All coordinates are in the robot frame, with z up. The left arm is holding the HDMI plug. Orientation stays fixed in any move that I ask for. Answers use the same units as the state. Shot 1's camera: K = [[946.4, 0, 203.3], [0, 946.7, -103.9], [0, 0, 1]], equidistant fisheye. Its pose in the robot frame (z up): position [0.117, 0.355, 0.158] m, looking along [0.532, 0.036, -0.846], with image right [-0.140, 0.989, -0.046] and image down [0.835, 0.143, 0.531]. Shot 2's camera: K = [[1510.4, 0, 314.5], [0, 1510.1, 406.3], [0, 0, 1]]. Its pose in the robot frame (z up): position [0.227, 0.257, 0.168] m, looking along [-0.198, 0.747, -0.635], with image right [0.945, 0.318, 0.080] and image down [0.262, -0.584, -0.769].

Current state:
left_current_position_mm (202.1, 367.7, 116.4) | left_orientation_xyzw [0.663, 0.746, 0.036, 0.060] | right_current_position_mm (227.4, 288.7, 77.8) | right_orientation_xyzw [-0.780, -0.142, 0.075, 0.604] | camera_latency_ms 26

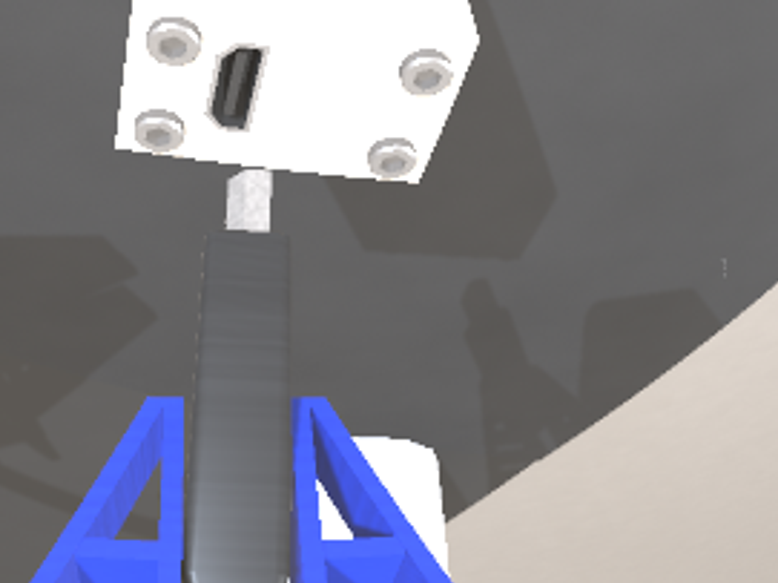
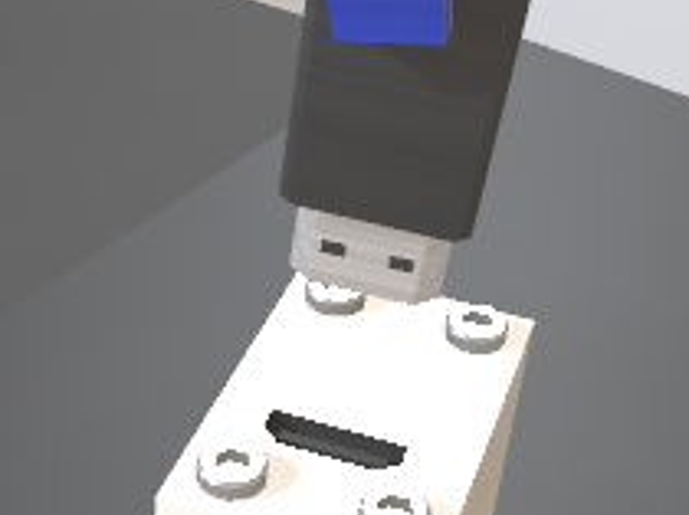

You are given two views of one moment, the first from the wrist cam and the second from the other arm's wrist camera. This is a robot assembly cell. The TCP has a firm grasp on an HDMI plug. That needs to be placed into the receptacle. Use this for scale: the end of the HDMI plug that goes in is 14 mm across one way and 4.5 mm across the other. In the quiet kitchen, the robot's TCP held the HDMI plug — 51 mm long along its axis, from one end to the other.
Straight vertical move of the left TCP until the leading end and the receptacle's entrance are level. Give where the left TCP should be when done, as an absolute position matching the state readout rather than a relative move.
(202.1, 367.7, 98.0)
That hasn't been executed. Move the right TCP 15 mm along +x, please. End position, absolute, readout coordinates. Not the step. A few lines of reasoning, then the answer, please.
Now at (227.4, 288.7, 77.8)
Move by (15.0, 0.0, 0.0)
x: 227.4 + 15.0 = 242.4
y: 288.7 + 0.0 = 288.7
z: 77.8 + 0.0 = 77.8
So: (242.4, 288.7, 77.8)
